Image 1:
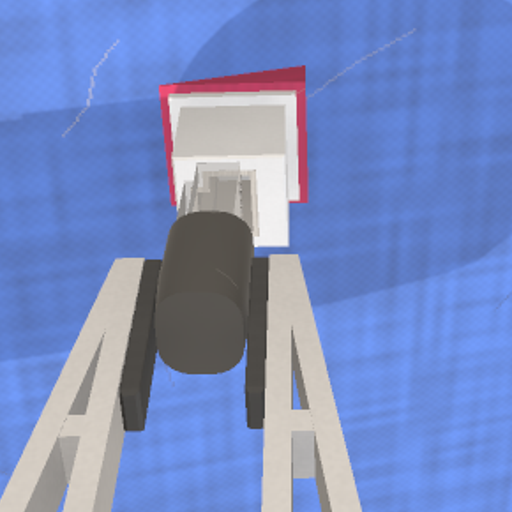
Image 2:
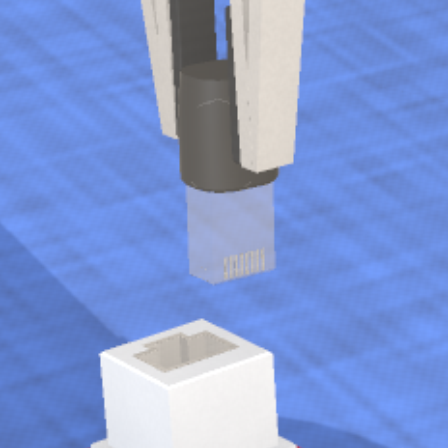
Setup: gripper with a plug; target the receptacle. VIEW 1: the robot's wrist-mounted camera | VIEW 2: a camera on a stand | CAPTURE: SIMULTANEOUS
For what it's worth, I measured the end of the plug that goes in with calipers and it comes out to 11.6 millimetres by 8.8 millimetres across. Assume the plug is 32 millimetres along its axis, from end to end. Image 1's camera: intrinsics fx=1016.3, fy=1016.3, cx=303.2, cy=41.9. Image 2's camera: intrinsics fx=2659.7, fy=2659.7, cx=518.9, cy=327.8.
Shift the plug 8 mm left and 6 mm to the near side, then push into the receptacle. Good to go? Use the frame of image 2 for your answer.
Not yet. Swing the plug's rear end 2.3° left and 3.0° to the near side, pivoting on its tip. Then make that move, and guide it straight in.
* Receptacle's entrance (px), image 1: (231, 204)
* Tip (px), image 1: (220, 193)
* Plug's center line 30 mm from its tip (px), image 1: (201, 321)
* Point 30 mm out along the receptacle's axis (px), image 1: (220, 332)
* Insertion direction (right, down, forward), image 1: [-0.01, -0.48, 0.88]
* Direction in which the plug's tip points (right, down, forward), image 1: [0.01, -0.42, 0.91]
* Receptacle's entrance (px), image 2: (185, 351)
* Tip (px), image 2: (232, 272)
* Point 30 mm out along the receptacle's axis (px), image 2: (171, 168)
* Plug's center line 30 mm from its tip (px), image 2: (227, 85)
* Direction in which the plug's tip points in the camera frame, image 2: [-0.01, 0.94, 0.34]
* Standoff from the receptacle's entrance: 10 mm
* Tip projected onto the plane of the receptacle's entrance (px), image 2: (236, 332)
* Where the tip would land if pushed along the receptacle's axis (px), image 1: (224, 155)
